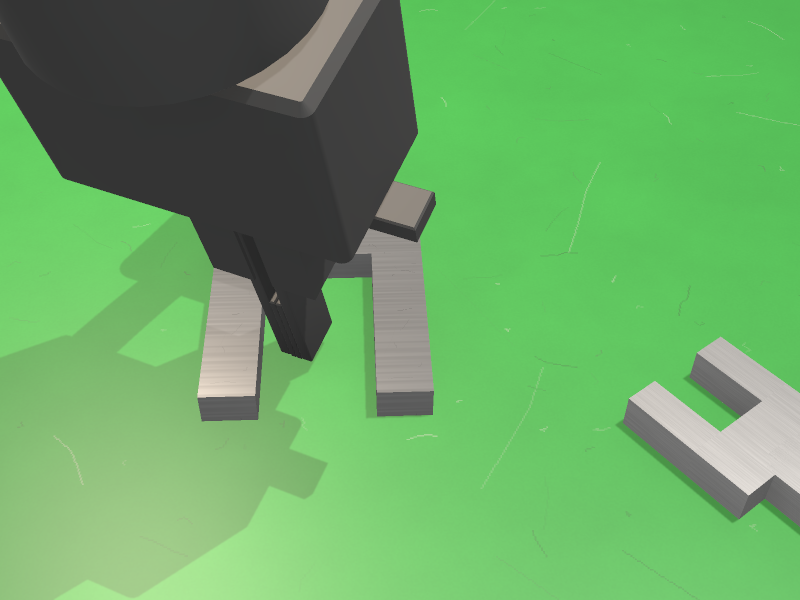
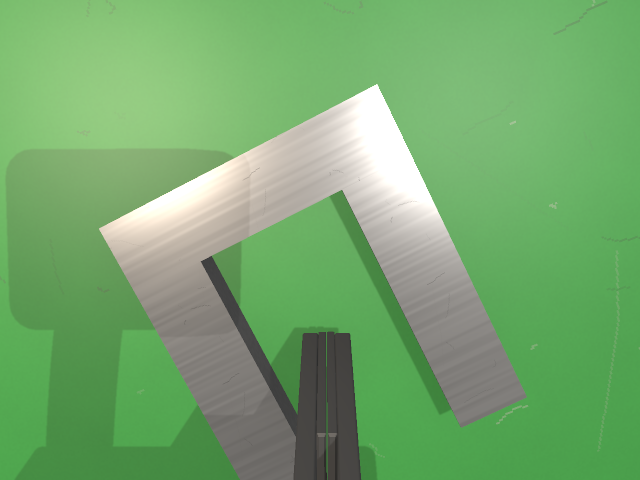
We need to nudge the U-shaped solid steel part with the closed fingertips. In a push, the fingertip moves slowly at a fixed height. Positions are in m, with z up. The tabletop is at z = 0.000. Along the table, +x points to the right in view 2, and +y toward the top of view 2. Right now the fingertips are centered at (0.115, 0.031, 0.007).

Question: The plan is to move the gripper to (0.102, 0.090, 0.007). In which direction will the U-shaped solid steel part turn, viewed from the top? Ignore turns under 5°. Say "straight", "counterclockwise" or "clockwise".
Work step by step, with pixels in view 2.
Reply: The push goes from (326, 357) to (272, 119).
In view 2, it goes mostly up.
The center of mass is at (306, 287).
The push's line passes through the center of mass.
Pushing up, through the center of mass, slides it with almost no turn.
Answer: straight

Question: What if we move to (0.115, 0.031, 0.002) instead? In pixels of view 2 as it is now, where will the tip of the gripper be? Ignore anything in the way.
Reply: (326, 351)

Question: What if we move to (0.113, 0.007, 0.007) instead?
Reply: (319, 448)

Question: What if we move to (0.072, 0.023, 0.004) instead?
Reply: (162, 384)

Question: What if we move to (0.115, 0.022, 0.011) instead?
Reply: (326, 399)

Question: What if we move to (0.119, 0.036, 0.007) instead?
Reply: (341, 338)
